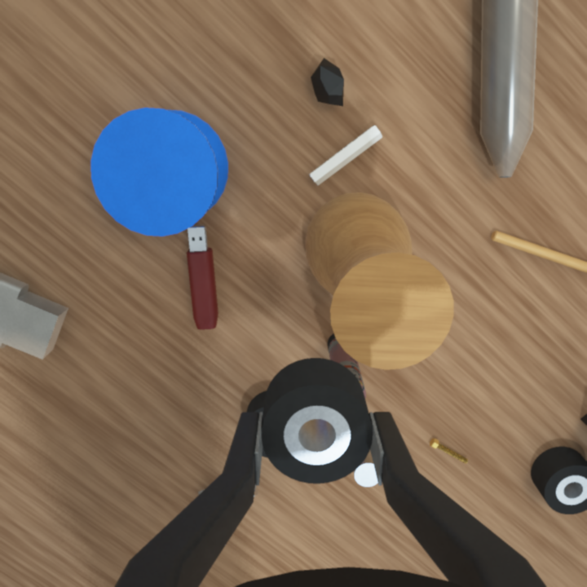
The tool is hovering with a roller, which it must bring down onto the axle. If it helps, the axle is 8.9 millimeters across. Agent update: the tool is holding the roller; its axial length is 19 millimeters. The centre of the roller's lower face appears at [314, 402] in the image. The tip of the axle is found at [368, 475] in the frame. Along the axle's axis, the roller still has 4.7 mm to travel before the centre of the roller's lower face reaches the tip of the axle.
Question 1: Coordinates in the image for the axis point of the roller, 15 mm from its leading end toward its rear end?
[316, 428]
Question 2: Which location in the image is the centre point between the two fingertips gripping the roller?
[315, 427]
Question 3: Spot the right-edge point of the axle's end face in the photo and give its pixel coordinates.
[381, 473]
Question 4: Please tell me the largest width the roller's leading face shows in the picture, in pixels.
100 px
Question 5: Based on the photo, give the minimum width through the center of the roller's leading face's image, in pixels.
89 px
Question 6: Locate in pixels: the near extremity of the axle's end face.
[366, 463]
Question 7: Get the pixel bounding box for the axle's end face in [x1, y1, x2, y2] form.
[354, 463, 381, 486]
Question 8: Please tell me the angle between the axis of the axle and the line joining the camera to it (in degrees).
35°
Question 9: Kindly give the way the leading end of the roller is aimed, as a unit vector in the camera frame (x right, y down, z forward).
[0.00, -0.29, 0.96]
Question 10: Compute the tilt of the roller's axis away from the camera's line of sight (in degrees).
28°
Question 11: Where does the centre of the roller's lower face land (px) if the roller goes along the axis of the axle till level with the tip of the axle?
[314, 395]
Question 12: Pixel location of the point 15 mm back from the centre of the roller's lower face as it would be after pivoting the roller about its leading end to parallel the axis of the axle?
[316, 428]
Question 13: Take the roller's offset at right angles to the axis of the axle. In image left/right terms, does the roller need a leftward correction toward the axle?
No
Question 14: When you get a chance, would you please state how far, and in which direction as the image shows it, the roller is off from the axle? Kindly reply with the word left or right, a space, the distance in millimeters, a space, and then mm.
left 13.3 mm
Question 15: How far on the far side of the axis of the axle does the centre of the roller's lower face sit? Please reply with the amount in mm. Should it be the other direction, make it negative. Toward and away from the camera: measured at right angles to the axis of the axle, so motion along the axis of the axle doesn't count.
-31.4
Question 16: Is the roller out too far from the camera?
No
